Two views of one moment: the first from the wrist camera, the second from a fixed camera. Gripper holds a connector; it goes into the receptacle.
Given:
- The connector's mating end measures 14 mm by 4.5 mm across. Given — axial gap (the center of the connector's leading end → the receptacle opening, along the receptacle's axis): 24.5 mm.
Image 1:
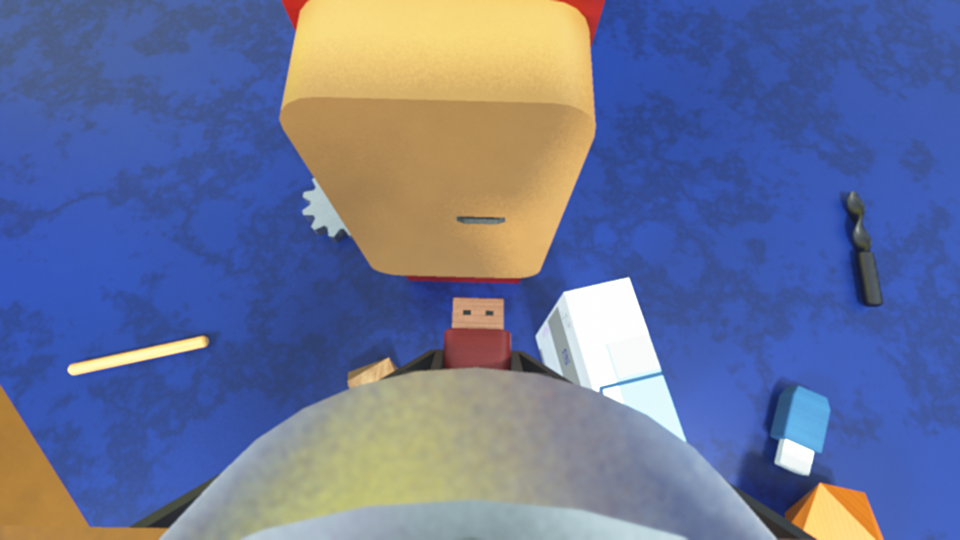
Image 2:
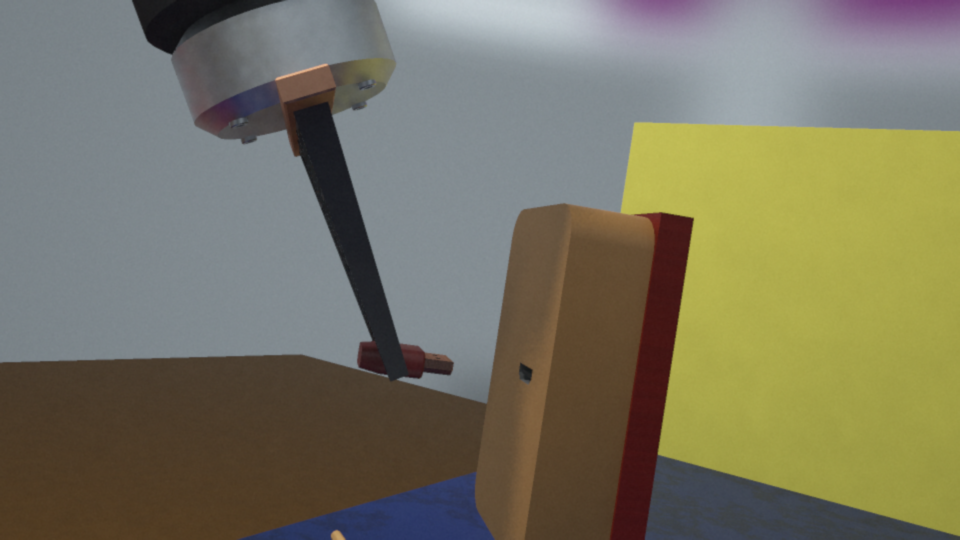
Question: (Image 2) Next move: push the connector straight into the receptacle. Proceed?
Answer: Yes. It's lined up and straight, so guide it straight in.

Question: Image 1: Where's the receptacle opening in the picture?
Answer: [480, 220]

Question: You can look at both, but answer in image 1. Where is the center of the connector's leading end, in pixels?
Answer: [478, 300]

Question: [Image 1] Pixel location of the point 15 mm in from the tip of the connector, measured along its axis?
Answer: [477, 353]

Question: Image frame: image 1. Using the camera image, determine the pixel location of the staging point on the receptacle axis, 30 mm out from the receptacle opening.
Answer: [478, 318]

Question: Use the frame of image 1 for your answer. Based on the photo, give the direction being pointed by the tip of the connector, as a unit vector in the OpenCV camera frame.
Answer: [0.02, -0.94, 0.33]

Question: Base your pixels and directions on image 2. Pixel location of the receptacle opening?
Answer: [525, 373]

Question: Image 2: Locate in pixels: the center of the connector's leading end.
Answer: [449, 365]

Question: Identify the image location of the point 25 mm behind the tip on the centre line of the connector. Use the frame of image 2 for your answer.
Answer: [368, 355]

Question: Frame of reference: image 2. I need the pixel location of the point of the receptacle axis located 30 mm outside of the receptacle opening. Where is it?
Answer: [431, 362]

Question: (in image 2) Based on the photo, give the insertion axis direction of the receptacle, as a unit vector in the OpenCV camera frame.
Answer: [0.97, 0.14, 0.21]

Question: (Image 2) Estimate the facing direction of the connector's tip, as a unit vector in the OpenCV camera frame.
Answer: [0.97, 0.15, 0.21]

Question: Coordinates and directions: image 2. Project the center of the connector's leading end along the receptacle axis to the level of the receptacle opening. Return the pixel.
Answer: [524, 374]

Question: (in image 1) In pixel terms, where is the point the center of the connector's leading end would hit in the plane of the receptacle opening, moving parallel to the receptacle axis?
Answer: [480, 221]
